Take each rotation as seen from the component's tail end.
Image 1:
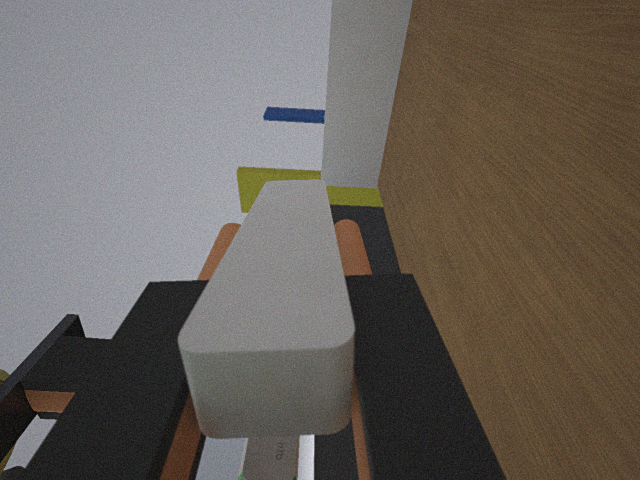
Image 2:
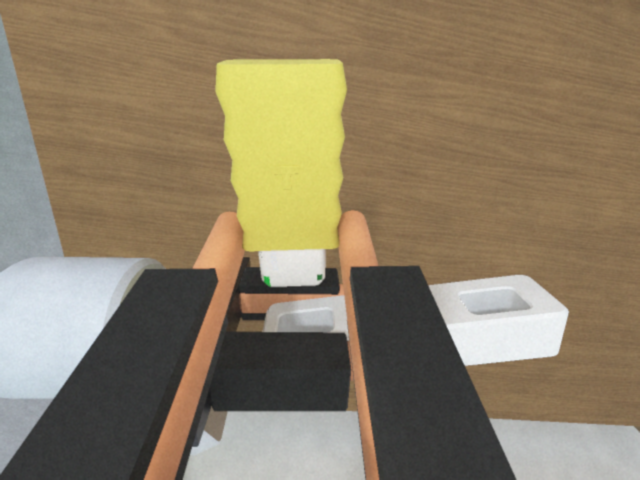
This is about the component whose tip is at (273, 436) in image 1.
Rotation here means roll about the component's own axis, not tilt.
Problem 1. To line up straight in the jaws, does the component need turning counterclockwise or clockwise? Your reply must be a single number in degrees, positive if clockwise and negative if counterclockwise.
2
